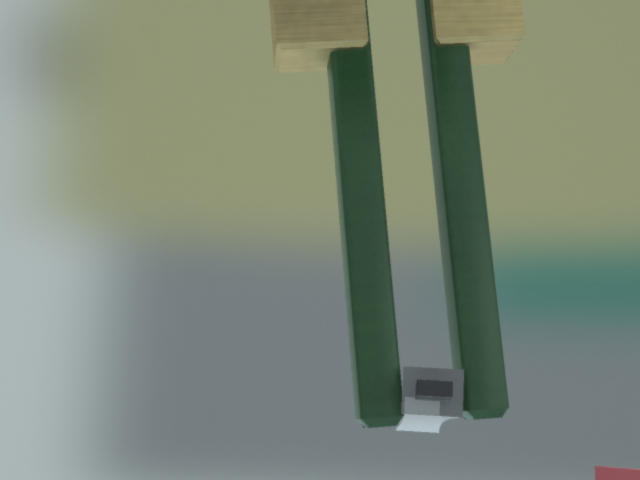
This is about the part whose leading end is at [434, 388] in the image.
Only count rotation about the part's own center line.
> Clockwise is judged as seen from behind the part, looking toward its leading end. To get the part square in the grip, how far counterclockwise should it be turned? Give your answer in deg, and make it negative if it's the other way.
-8
